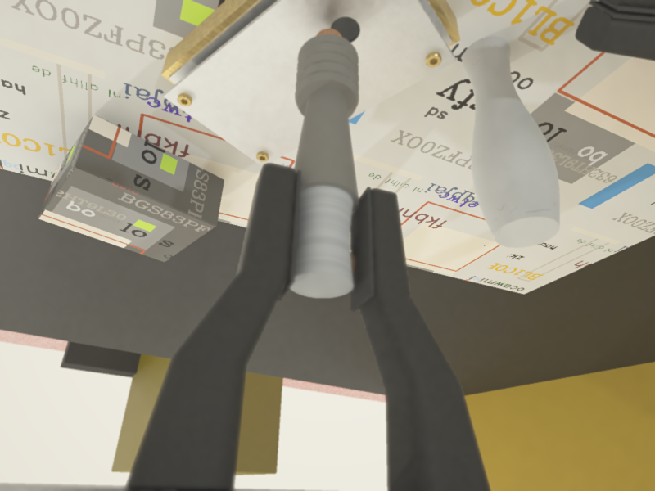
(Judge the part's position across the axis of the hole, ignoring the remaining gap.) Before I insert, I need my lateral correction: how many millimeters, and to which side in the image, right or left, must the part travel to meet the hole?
5 mm, right
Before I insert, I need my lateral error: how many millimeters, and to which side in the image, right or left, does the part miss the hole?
5 mm, left
